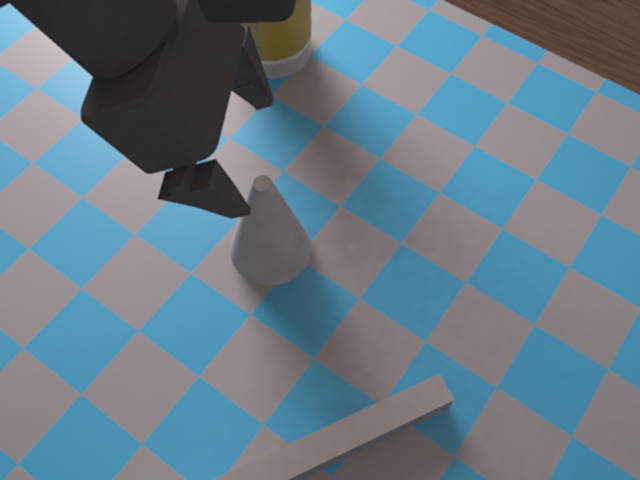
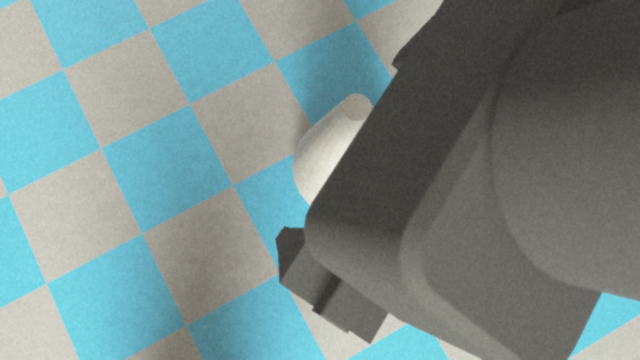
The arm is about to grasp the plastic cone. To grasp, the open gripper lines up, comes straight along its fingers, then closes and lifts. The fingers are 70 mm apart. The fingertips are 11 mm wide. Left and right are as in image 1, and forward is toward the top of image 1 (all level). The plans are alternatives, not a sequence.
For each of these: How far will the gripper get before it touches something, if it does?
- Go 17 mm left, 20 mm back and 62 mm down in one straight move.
All the way
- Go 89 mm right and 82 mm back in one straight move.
All the way
